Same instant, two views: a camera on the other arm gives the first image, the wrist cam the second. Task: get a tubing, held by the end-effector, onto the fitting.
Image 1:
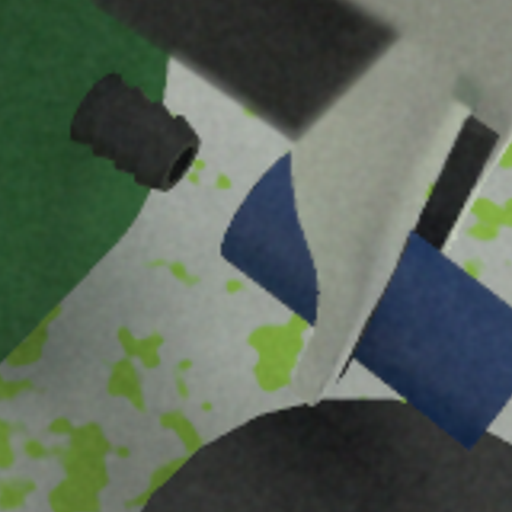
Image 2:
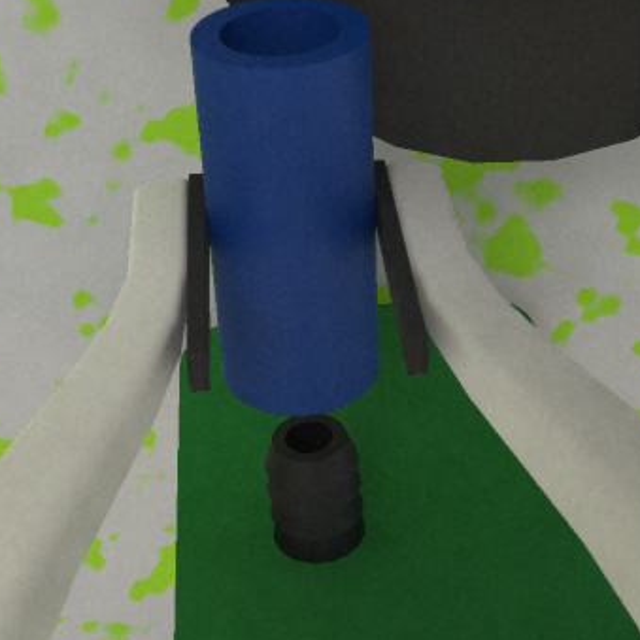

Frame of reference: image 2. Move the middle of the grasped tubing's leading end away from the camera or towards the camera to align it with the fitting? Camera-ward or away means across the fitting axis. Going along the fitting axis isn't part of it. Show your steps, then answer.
Image 2: leading end at [301, 367], fitting at [309, 437]
Image 1: leading end at [261, 203], fitting at [181, 164]
Let g be the gap along the axis, d the offset away from image 2's camera, and s the offset to the right in image 2
s ≈ 0.0 mm
In image 2 it looks 7.5 mm out along the axis: 0.77 g + 0.64 d = 7.5
In image 1 it looks 11.1 mm out along the axis: 0.96 g + 0.24 d - 0.15 s = 11.1
Solving: g = 12.3 mm, d = -3.1 mm
Answer: Away

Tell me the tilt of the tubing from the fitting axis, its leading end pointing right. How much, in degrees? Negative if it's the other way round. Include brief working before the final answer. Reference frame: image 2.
Leading end at [301, 367]
30 mm back along its center line: [285, 120]
If it were straight, that would be at [273, 121]
The difference has a component of 11.5 px right
At about 10.27 px/mm, that's 11.5 / 10.27 = 1.1 mm
Its back end leans asin(1.1 / 30) = 2° that way, so its leading end points left
Answer: -2
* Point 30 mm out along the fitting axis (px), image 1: [369, 295]
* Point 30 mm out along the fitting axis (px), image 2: [284, 214]
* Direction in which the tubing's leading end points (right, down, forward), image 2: [0.06, 0.86, 0.50]
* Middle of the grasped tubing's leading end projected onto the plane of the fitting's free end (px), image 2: [310, 455]
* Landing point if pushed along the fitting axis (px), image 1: [183, 150]
